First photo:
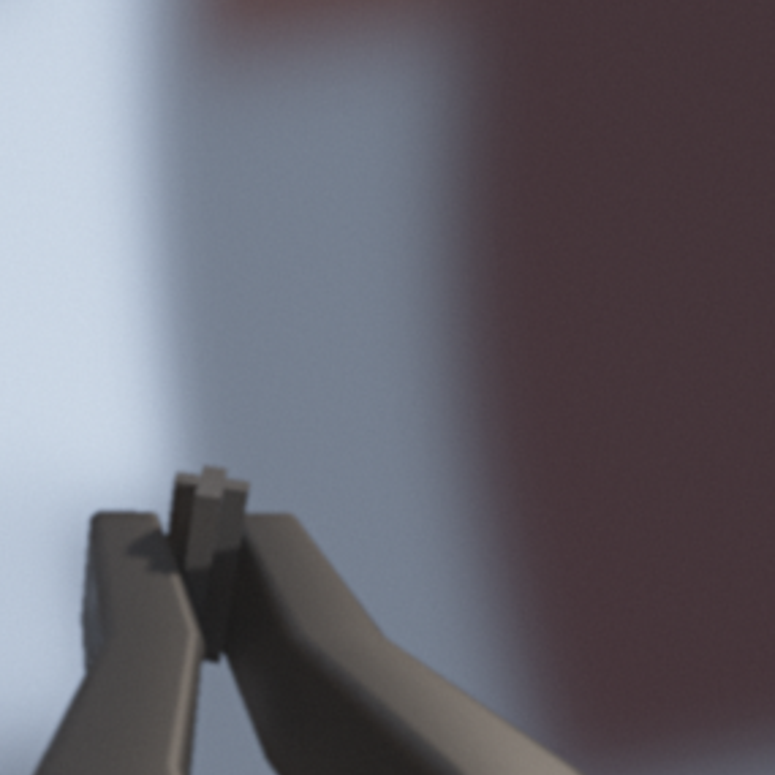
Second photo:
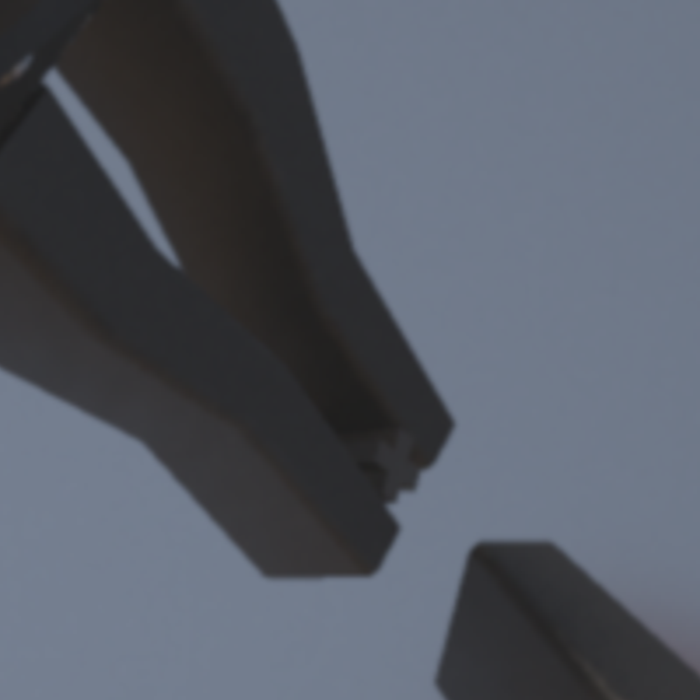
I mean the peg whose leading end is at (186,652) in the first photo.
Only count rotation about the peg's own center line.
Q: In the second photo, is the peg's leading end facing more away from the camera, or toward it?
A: Toward
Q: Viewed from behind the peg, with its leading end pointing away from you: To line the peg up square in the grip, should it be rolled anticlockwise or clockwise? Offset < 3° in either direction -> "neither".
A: Anticlockwise
